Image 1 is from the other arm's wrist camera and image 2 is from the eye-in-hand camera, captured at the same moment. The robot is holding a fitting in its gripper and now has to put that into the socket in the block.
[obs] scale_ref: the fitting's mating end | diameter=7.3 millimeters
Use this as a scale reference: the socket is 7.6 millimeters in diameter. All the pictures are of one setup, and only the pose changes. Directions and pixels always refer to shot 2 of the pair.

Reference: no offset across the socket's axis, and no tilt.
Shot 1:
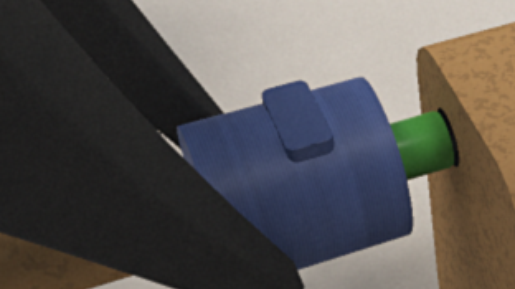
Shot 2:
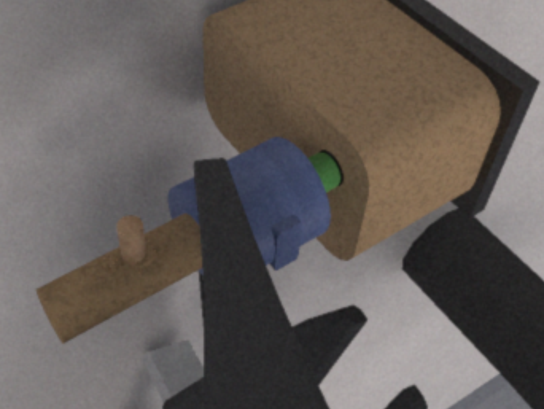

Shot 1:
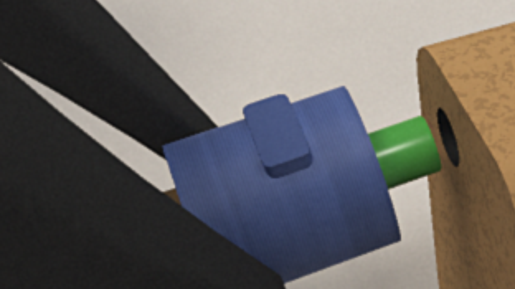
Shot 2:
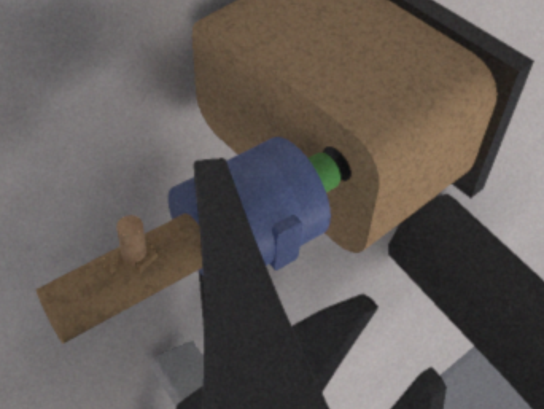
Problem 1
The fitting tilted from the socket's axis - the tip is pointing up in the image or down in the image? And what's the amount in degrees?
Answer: Down, 6°
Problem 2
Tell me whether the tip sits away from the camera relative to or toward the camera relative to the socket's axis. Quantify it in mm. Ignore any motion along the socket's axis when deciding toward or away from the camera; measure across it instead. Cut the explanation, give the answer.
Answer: 0 mm
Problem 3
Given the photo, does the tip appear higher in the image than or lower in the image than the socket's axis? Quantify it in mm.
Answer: 0 mm
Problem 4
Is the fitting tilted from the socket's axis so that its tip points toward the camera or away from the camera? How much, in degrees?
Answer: Toward, 1°
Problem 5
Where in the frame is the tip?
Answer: (328, 169)
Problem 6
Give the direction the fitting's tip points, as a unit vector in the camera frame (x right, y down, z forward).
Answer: [0.84, -0.41, 0.35]

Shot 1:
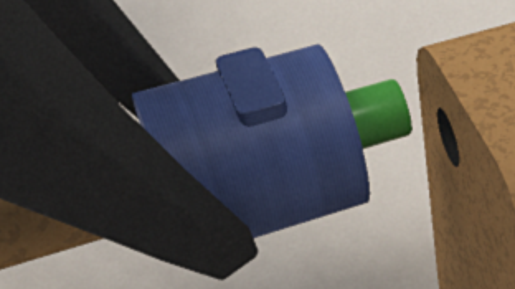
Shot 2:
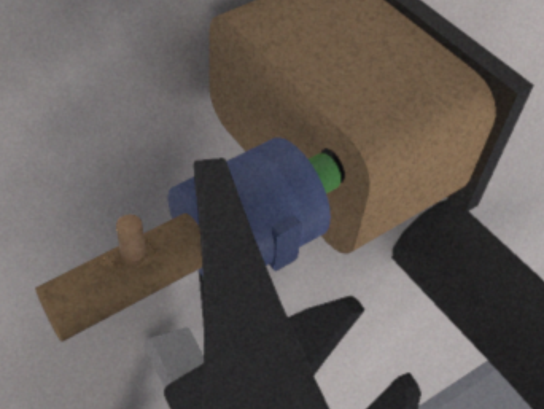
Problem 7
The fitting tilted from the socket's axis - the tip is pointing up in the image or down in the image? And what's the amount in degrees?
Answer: Down, 1°
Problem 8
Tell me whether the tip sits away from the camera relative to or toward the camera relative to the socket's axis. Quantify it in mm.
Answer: Toward, 5 mm
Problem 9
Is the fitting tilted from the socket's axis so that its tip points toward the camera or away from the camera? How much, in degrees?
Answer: 0°
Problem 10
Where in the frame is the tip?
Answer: (328, 170)
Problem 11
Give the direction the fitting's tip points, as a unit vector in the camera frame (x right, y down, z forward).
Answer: [0.85, -0.40, 0.35]

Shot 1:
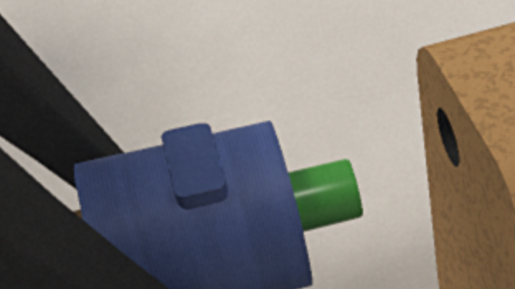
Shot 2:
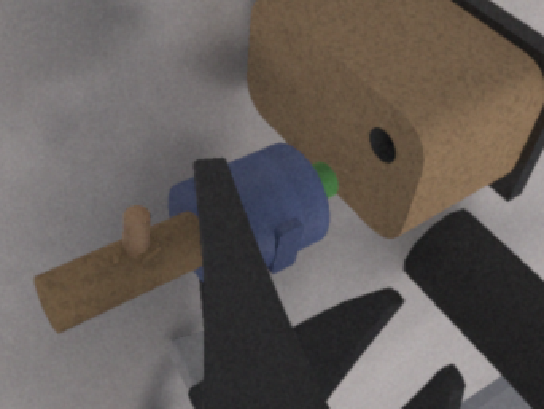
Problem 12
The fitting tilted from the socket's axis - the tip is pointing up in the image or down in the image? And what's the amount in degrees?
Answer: Down, 2°
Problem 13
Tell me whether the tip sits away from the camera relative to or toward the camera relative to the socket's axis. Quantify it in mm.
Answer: Away, 3 mm
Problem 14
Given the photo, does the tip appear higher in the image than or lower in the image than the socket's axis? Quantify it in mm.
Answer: Lower, 1 mm
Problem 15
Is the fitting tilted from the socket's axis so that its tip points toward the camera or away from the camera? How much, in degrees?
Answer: Away, 4°
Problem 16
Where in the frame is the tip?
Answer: (326, 178)
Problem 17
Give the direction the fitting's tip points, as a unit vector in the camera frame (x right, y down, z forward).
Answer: [0.84, -0.34, 0.43]

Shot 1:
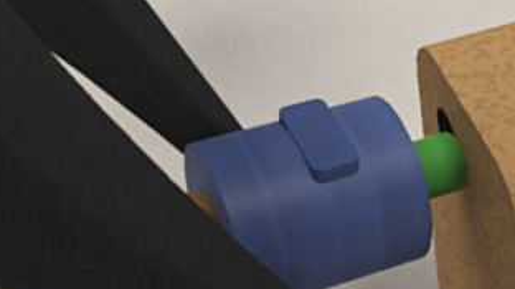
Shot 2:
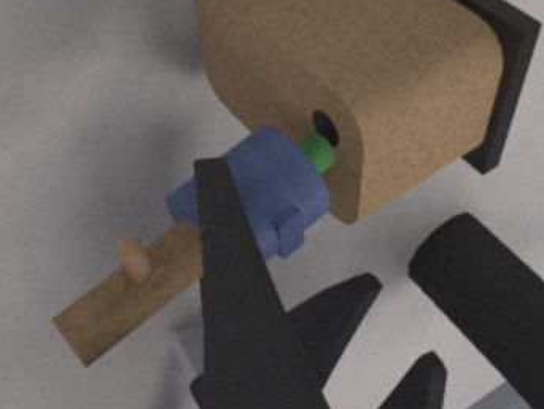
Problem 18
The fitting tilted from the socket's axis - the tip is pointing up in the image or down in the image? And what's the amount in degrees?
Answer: Up, 7°
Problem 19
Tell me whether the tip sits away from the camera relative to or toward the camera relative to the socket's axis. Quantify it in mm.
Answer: Away, 3 mm
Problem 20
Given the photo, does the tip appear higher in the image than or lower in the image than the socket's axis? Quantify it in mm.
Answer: Lower, 3 mm
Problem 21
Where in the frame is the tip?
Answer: (322, 147)
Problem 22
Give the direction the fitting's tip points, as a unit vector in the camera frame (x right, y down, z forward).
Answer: [0.77, -0.57, 0.28]
